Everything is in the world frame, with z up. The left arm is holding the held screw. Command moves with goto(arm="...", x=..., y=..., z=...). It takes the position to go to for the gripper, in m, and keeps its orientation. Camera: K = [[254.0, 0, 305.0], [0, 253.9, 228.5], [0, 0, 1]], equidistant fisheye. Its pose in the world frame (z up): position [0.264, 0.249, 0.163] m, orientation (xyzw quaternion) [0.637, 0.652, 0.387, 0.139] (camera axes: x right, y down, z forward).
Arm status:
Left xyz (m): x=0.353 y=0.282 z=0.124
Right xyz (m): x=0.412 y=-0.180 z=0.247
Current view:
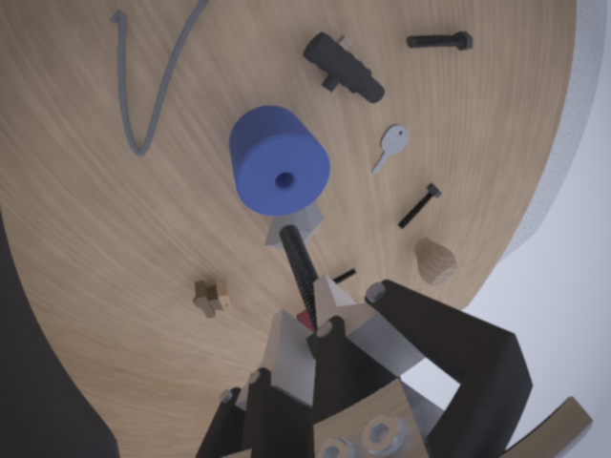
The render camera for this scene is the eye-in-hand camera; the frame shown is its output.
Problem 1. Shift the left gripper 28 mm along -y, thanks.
goto(arm="left", x=0.353, y=0.254, z=0.124)
